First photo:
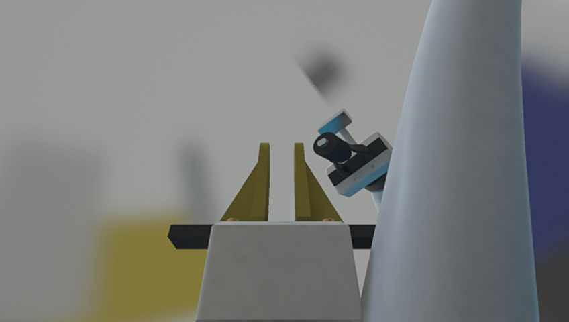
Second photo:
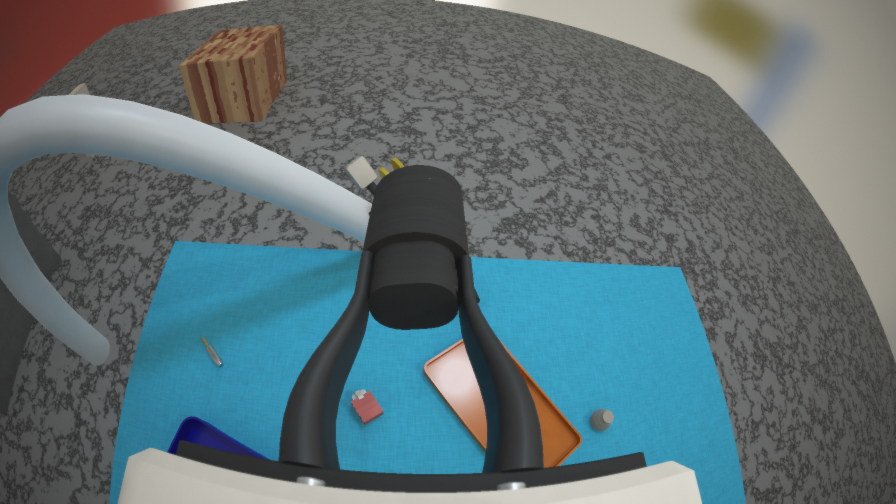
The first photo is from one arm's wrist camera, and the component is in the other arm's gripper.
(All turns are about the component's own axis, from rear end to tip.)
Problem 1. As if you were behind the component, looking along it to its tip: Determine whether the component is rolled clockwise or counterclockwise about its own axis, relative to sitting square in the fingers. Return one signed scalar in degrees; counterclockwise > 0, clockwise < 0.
10

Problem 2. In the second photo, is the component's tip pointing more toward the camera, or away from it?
Away

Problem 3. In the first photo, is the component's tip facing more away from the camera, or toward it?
Toward
